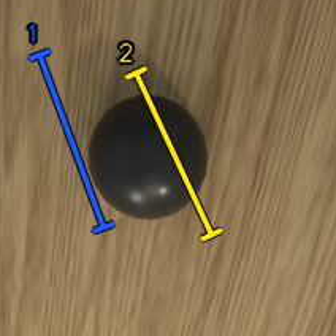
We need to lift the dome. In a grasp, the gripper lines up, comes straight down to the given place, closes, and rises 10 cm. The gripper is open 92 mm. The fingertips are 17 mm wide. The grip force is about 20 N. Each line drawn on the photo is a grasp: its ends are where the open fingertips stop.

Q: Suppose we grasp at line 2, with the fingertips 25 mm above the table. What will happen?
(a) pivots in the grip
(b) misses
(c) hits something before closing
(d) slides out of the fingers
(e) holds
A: d
